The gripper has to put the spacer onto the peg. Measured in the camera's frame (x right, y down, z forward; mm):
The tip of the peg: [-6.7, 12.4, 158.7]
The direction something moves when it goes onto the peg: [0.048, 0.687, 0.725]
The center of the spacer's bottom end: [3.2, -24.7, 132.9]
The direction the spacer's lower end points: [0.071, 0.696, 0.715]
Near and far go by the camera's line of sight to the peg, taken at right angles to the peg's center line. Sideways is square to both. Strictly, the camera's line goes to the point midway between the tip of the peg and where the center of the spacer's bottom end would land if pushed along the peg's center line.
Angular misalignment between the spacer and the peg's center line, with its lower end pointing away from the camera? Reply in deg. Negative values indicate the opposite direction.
-1

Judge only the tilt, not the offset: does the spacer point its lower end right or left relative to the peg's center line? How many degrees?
right, 1 degree

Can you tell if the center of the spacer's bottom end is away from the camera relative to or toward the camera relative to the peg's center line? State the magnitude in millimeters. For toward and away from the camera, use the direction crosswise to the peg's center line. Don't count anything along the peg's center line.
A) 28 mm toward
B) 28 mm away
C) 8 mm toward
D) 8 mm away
D

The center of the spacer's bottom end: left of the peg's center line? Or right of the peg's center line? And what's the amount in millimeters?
right, 13 mm
